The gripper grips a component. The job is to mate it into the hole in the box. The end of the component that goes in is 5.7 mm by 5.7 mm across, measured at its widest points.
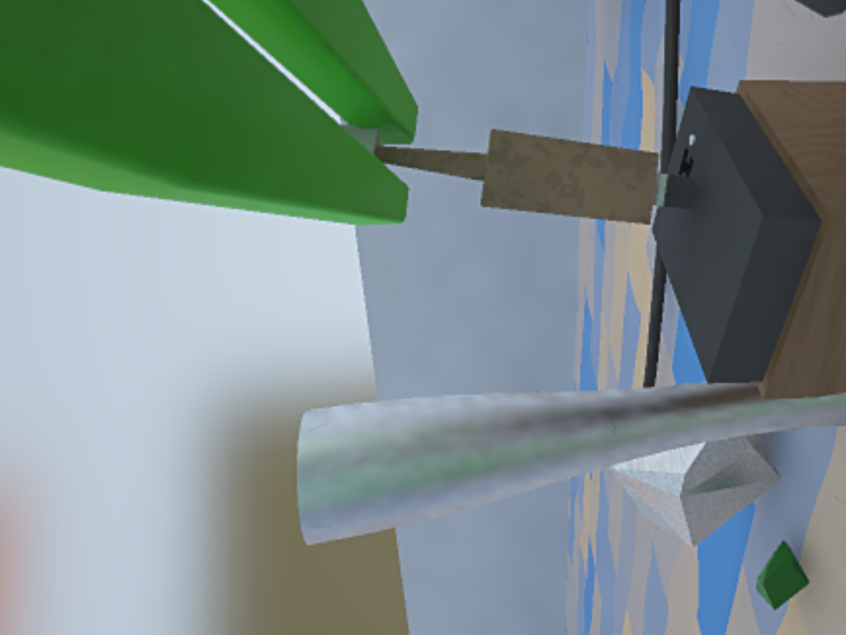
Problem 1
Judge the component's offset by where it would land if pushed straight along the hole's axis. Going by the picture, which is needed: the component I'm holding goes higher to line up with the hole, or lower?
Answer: higher

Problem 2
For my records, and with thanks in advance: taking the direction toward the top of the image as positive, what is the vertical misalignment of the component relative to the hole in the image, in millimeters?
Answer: -4.7 mm

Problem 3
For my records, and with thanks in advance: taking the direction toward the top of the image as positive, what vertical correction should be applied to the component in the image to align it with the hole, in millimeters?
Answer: +4.7 mm

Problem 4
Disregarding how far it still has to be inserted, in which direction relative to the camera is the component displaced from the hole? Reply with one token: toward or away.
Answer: toward

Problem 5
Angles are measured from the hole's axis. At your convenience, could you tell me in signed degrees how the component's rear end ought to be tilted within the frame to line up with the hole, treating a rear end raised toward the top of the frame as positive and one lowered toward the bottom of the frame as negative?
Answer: -2°

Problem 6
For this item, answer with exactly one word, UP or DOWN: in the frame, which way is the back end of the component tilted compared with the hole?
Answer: UP

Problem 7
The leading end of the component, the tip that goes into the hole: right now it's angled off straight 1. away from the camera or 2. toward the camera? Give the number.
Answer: 2

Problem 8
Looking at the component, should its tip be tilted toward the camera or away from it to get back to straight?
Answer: away
